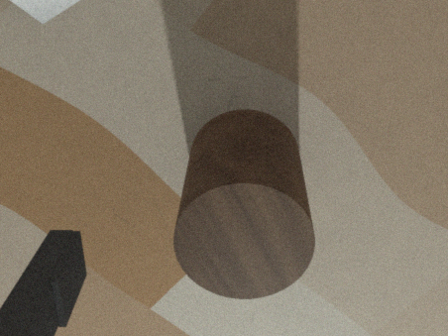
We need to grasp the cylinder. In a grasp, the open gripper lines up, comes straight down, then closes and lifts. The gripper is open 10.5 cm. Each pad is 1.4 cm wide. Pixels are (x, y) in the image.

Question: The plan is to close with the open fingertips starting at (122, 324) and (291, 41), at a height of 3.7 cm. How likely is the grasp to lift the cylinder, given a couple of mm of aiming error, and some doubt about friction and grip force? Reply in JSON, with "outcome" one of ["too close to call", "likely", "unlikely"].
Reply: {"outcome": "too close to call"}
